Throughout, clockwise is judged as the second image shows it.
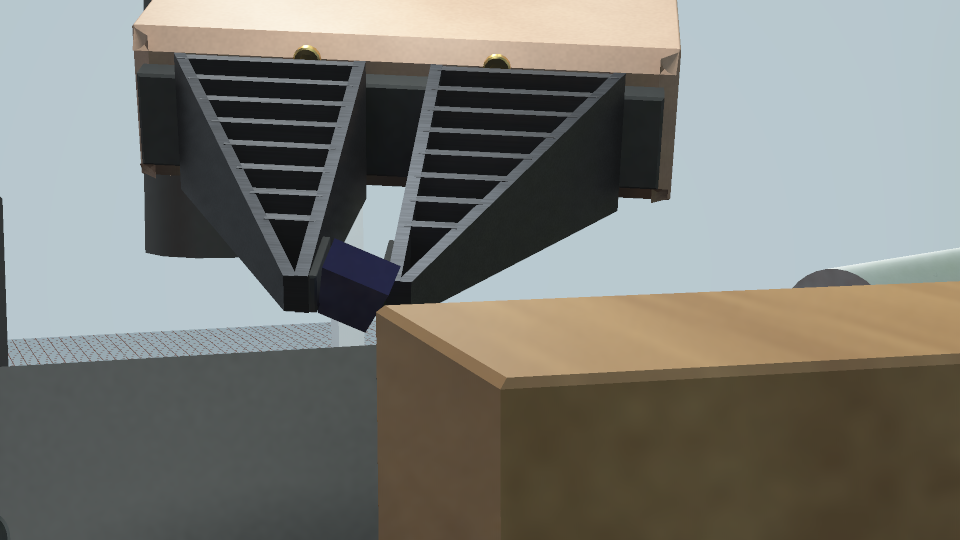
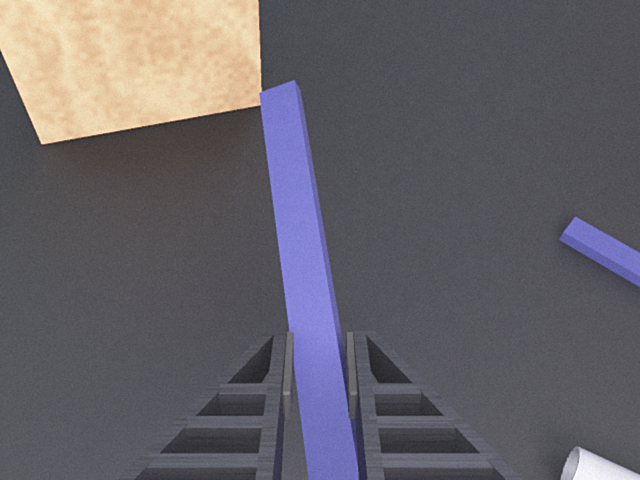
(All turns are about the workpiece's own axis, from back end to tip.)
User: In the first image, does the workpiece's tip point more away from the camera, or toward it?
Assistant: Toward
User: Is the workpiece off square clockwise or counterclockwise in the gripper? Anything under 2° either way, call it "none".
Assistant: Counterclockwise
